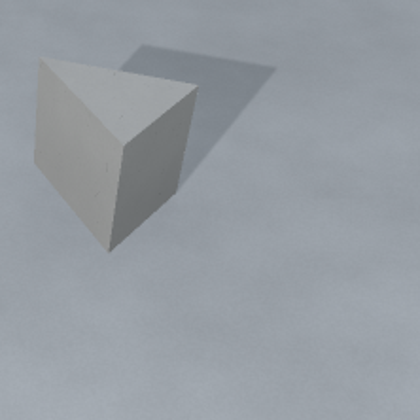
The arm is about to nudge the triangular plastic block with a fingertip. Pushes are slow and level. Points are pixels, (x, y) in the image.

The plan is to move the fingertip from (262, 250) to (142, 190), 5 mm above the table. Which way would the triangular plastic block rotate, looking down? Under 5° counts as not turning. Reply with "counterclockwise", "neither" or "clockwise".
counterclockwise
